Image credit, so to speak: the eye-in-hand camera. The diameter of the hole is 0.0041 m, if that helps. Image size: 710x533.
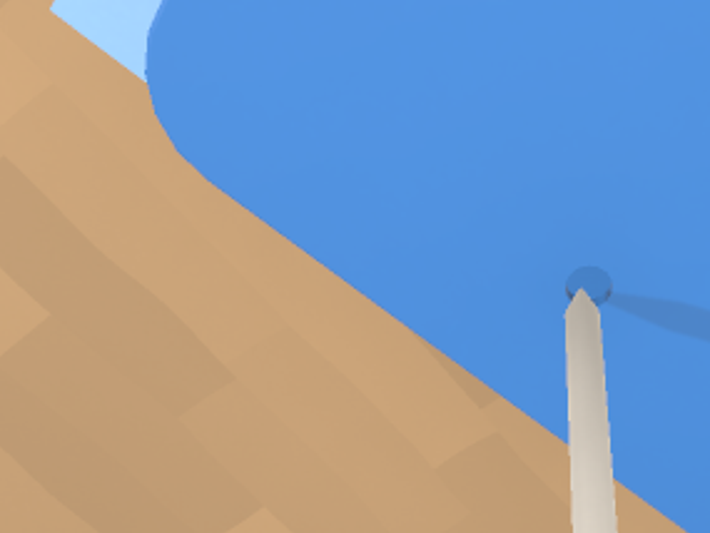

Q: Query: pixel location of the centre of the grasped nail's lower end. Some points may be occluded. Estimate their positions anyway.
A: (580, 290)
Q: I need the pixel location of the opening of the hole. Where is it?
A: (588, 287)
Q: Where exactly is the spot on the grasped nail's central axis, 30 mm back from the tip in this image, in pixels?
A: (593, 505)
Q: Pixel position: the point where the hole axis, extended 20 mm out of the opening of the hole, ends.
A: (597, 417)
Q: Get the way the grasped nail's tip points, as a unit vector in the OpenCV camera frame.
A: [0.00, -0.61, 0.79]
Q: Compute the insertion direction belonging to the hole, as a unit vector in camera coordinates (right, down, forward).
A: [0.00, -0.61, 0.79]
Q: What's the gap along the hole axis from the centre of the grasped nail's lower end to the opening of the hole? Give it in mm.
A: 0.2 mm
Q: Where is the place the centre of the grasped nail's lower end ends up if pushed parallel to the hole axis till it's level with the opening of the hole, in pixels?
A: (580, 289)
